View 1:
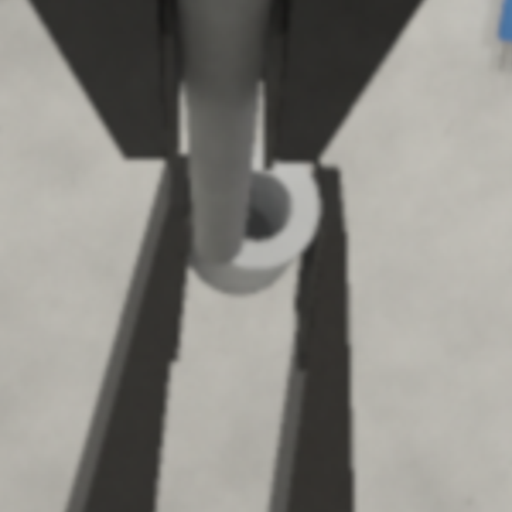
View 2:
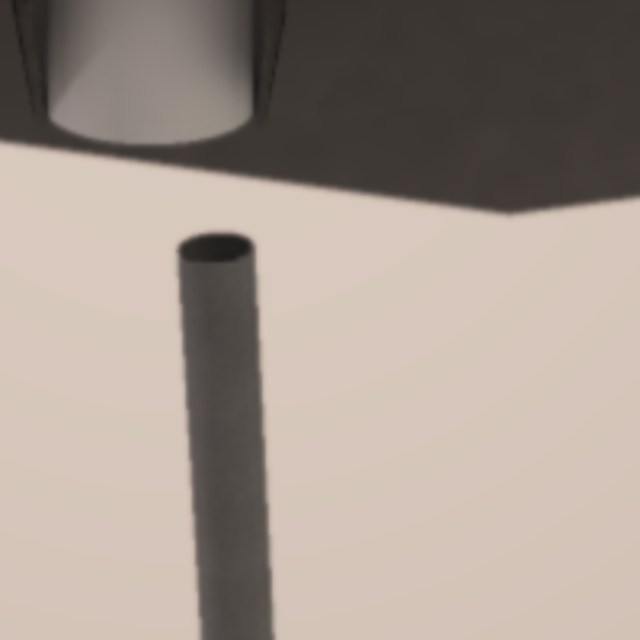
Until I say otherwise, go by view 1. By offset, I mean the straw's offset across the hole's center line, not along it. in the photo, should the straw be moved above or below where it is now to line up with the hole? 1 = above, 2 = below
1
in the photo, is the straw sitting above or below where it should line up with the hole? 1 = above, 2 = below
2
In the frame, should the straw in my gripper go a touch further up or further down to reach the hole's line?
up
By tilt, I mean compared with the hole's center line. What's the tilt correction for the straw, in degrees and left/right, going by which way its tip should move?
3° left
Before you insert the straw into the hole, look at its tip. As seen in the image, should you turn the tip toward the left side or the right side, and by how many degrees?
The left side, 3 degrees
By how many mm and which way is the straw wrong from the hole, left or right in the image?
6 mm left
